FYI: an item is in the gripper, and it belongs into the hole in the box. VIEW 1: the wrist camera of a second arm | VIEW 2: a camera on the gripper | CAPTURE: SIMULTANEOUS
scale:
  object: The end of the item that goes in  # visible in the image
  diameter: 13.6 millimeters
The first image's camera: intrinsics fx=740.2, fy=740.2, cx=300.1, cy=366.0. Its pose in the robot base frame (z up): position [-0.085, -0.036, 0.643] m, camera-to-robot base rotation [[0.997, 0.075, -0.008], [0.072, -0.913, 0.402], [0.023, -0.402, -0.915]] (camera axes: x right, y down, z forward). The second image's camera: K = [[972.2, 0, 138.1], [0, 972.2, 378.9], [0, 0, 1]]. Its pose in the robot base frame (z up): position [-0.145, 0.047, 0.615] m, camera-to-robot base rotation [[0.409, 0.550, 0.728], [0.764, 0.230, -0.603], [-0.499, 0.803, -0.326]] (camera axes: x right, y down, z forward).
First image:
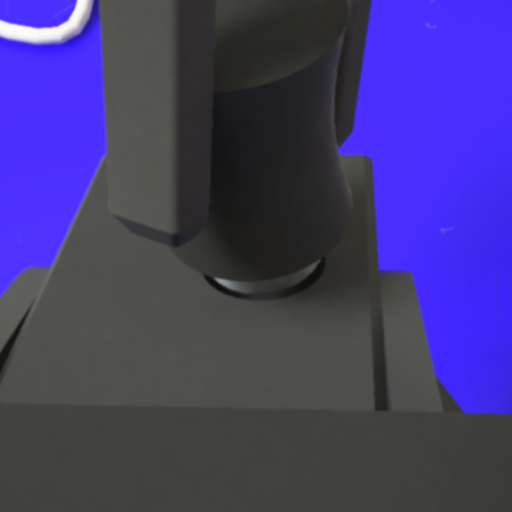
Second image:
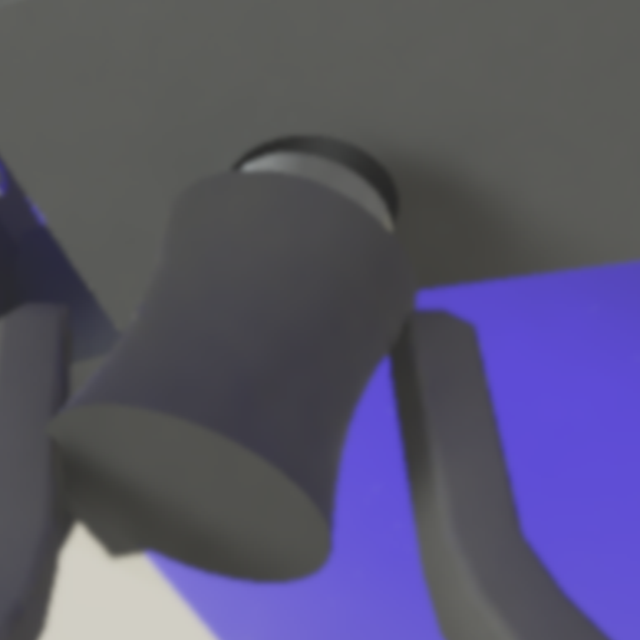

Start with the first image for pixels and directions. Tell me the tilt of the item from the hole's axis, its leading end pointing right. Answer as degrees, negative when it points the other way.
4.4
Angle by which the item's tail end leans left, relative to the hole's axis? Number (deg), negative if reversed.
4.4
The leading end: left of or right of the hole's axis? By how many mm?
right, 0.1 mm
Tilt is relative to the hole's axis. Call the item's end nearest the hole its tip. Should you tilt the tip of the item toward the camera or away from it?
toward
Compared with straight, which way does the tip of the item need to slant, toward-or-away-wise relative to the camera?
Toward the camera
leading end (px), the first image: (263, 249)
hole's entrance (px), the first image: (263, 261)
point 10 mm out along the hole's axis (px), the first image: (258, 181)
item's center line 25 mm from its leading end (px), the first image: (228, 39)
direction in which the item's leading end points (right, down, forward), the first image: [0.08, 0.57, 0.82]
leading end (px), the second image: (308, 218)
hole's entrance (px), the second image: (308, 204)
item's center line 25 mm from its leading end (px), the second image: (192, 477)
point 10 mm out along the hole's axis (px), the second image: (294, 298)
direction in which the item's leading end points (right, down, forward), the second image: [0.39, -0.76, 0.51]
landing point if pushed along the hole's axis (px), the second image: (310, 205)
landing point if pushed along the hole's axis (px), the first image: (264, 260)
